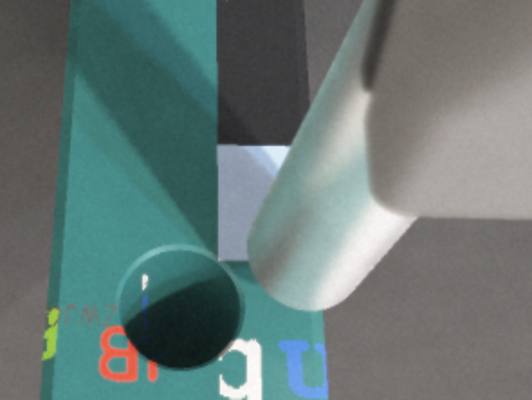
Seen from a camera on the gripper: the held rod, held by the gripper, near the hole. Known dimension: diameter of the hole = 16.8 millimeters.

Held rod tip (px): (306, 250)
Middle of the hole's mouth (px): (179, 305)
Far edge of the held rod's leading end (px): (313, 193)
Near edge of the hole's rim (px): (169, 365)
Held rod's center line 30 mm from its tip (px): (355, 176)
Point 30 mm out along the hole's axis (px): (184, 210)
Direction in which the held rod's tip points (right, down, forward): [-0.10, 0.50, 0.86]
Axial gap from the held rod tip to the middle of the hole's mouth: 10.3 mm
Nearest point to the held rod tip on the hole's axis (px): (181, 276)
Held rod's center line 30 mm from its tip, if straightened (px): (331, 142)
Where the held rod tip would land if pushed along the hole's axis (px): (298, 280)

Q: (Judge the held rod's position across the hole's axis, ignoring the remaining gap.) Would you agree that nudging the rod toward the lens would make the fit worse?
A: No

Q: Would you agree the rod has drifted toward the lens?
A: No

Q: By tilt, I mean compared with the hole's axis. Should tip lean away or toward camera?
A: toward
